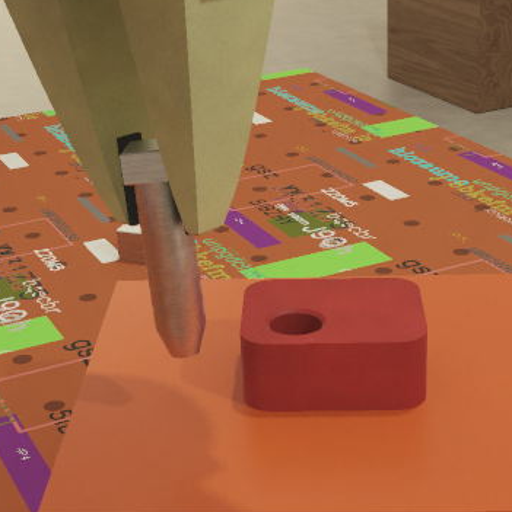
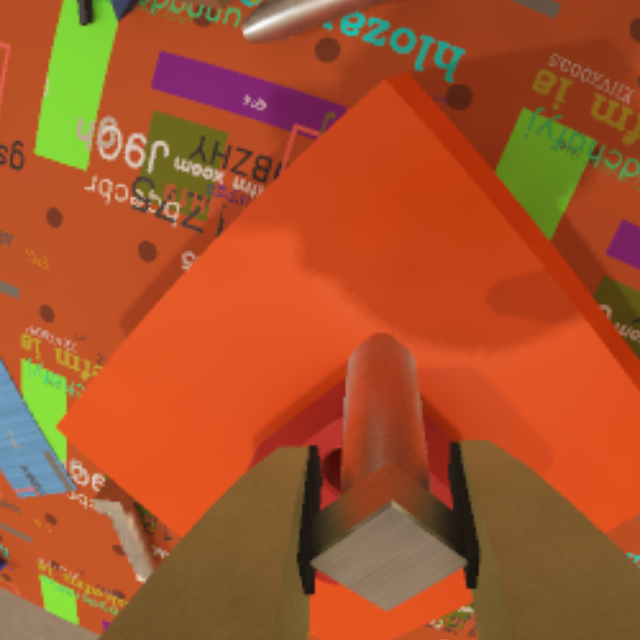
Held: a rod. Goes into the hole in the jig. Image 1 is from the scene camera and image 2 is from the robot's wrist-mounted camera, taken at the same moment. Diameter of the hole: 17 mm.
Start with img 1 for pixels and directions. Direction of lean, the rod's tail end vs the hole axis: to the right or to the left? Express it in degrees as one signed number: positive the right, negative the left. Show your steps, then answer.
Tip at (184, 352)
50 mm back along its center line: (161, 192)
If it were straight, that would be at (174, 197)
The difference has a component of 13.2 px to the left
At about 3.48 px/mm, that's 13.2 / 3.48 = 3.8 mm
Its tail end leans asin(3.8 / 50) = 4° that way, so its tip points to the right
So: -4
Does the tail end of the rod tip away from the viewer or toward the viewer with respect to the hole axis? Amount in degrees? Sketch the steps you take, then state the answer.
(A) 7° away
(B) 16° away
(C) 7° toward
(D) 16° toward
If it were straight, the rod would be seen about 62° from end-on
It's seen about 69° from end-on
Its tail end leans 69 - 62 = 7° away from the viewer, so its tip points toward the viewer
So: A
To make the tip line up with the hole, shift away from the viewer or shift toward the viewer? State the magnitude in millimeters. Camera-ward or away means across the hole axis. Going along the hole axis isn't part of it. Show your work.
Img 1: tip at (184, 352), hole at (295, 321)
Img 2: tip at (380, 349), hole at (351, 474)
Let g be the gap along the axis, d the offset away from img 1's camera, and s the offset to the right in img 1
s ≈ -34.7 mm
In img 1 it looks -8.6 mm out along the axis: 0.9 g + 0.44 d + 0.02 s = -8.6
In img 2 it looks -0.5 mm across the axis (right is positive): 0.86 d - 0.51 s = -0.5
Solving: g = 1.6 mm, d = -21.2 mm
So: Away, 21.2 mm
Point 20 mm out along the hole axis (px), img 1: (294, 263)
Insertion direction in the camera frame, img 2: [0.04, -0.48, 0.88]
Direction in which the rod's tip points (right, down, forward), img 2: [-0.09, -0.50, 0.86]
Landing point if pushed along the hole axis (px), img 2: (381, 346)
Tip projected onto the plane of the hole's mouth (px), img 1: (185, 357)
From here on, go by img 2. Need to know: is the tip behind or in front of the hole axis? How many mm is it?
In front, 40.5 mm
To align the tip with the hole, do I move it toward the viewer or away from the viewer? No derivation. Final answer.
Away
